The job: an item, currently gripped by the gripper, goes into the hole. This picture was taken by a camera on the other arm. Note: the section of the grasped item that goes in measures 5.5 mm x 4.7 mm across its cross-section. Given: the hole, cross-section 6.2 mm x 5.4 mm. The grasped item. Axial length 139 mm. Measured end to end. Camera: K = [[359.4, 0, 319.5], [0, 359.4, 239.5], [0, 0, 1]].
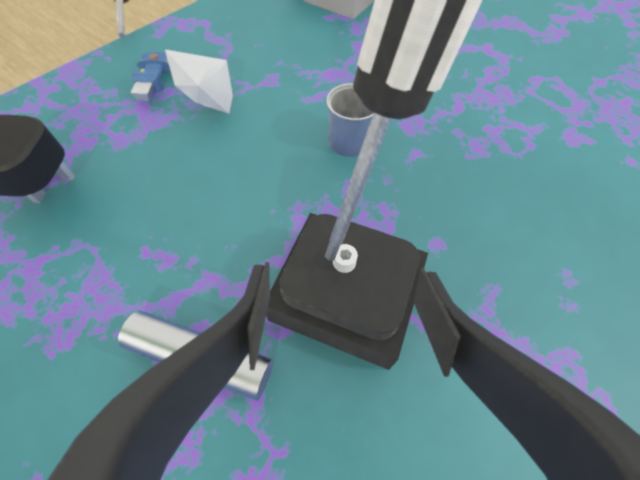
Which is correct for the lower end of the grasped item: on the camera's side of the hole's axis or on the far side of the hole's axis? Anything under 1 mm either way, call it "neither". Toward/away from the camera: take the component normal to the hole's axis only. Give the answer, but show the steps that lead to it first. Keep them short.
Leading end at (330, 256), hole at (345, 254)
Gap along the axis ≈ 2.6 mm
Pushed straight in, it lands at (330, 259)
Its miss has a component of 6.5 px towards the camera
Scale that way ≈ 1.98 px/mm
Offset = 6.5 / 1.98 = 3.3 mm
Final answer: camera's side

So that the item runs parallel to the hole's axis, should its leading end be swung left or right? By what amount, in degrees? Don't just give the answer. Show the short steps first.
Leading end at (330, 256)
50 mm back along its center line: (363, 165)
If it were straight, that would be at (336, 182)
The difference has a component of 25.6 px right
At about 3.07 px/mm, that's 25.6 / 3.07 = 8.3 mm
Its tail end leans asin(8.3 / 50) = 10° that way, so its leading end points left
Final answer: 10° right

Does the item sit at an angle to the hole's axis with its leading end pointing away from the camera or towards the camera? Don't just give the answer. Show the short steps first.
If it were straight, the item would be seen about 28° from end-on
It's seen about 41° from end-on
Its tail end leans 41 - 28 = 13° away from the camera, so its leading end points towards the camera
Final answer: towards
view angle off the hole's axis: 29°
